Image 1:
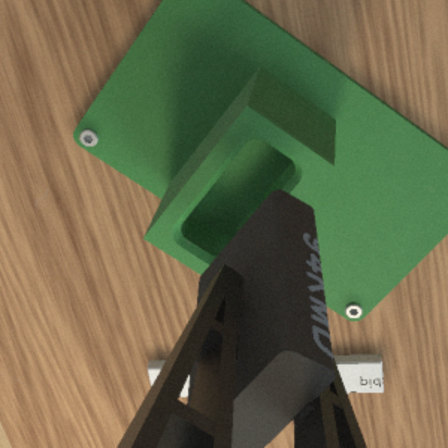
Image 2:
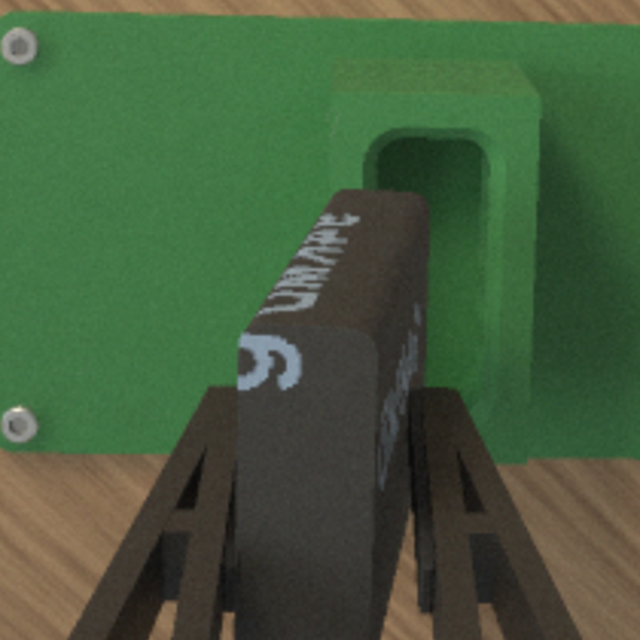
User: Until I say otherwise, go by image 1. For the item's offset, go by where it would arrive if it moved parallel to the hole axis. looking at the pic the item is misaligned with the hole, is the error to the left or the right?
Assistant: to the right

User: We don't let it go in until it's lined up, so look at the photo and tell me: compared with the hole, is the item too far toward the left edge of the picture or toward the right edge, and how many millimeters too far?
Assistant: Toward the right edge, 8.3 mm

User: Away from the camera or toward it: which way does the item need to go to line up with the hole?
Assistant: toward

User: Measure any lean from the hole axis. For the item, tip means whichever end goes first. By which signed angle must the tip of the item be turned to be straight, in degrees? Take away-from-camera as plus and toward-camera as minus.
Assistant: +4°

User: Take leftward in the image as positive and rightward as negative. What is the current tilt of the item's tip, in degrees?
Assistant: 8°

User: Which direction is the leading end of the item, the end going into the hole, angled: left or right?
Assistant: left

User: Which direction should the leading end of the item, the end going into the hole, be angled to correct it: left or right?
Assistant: right
